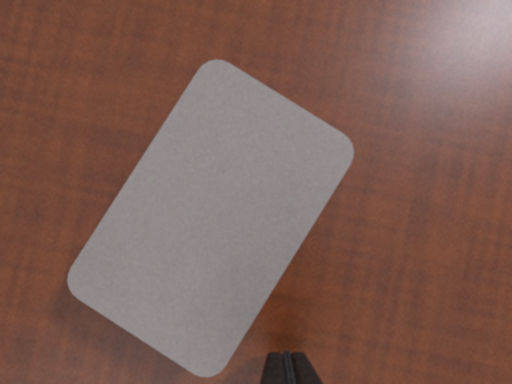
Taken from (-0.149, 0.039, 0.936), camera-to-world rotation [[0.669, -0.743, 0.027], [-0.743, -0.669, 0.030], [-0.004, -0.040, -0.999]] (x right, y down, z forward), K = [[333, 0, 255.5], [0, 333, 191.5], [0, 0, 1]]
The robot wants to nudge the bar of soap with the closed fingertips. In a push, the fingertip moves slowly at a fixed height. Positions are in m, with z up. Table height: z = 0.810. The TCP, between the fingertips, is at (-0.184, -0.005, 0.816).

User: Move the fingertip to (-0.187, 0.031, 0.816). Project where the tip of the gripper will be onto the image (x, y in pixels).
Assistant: (204, 297)

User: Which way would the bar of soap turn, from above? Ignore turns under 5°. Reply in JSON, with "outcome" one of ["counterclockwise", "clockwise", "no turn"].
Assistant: {"outcome": "clockwise"}

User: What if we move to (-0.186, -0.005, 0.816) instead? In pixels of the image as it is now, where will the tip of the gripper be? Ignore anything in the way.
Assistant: (281, 366)
